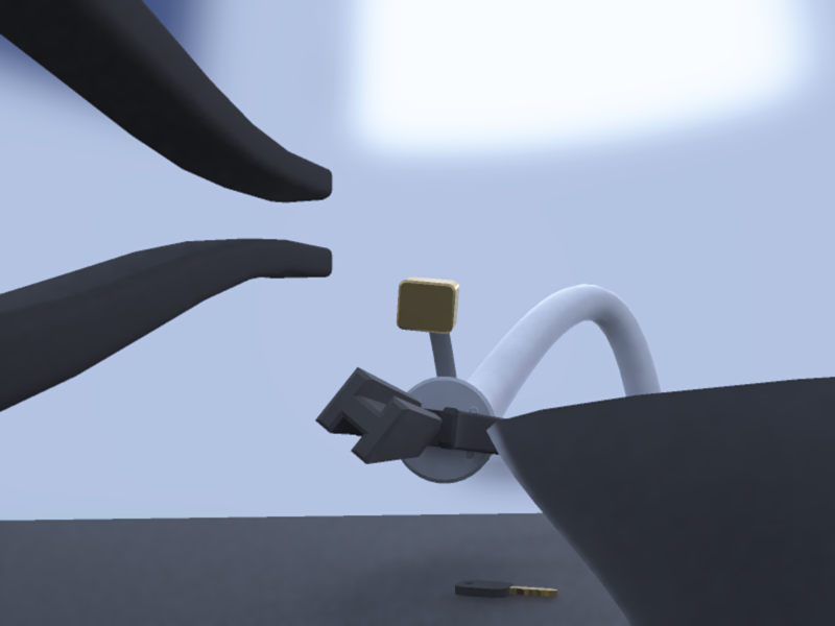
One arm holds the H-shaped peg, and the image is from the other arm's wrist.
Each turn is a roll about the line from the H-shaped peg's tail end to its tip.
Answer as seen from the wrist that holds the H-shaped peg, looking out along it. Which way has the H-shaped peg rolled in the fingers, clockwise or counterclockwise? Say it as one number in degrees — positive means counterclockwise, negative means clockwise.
31
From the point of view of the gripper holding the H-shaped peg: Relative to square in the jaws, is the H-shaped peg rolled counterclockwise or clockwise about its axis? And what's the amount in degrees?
counterclockwise, 31 degrees
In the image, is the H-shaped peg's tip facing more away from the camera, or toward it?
toward
